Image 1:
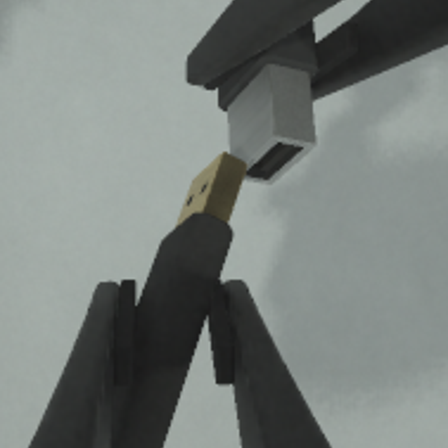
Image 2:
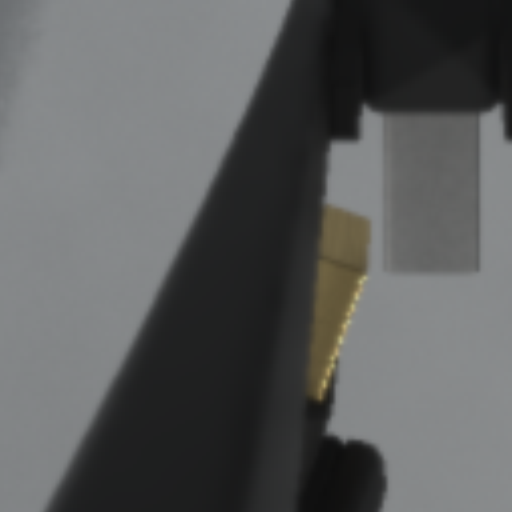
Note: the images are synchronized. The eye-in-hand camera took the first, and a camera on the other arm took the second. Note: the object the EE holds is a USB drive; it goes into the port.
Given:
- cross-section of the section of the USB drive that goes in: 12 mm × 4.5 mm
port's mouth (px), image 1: (272, 161)
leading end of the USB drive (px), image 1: (220, 171)
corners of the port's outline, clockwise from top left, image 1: (241, 175), (277, 141), (304, 147), (267, 180)
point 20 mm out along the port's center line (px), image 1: (281, 281)
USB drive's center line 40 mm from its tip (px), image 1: (135, 408)
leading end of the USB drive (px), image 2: (345, 236)
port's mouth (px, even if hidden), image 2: (430, 240)
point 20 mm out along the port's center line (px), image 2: (430, 473)
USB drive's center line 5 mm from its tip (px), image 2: (326, 288)
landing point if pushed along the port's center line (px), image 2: (345, 223)
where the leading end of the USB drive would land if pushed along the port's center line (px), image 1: (219, 165)

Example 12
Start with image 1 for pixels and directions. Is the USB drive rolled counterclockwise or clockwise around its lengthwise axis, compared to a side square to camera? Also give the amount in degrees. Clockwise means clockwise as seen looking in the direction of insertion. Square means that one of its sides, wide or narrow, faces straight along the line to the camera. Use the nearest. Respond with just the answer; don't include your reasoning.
clockwise, 16°

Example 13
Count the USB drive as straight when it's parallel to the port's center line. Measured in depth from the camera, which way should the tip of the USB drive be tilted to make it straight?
Toward the camera

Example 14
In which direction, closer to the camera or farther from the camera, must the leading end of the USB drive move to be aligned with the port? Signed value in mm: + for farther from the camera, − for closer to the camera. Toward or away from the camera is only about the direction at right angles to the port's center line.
-0.2

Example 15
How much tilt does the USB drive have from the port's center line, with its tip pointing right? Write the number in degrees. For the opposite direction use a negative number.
19

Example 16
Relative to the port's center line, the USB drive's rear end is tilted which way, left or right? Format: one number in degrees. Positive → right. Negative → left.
-19

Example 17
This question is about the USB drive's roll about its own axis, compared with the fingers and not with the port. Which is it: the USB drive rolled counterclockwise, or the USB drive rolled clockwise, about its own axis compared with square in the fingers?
clockwise

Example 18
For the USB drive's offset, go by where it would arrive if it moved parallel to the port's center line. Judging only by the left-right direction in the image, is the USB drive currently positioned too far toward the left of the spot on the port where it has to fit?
Yes

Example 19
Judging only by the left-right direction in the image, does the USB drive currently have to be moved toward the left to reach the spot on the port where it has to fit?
No

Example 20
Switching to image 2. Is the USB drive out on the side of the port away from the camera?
Yes
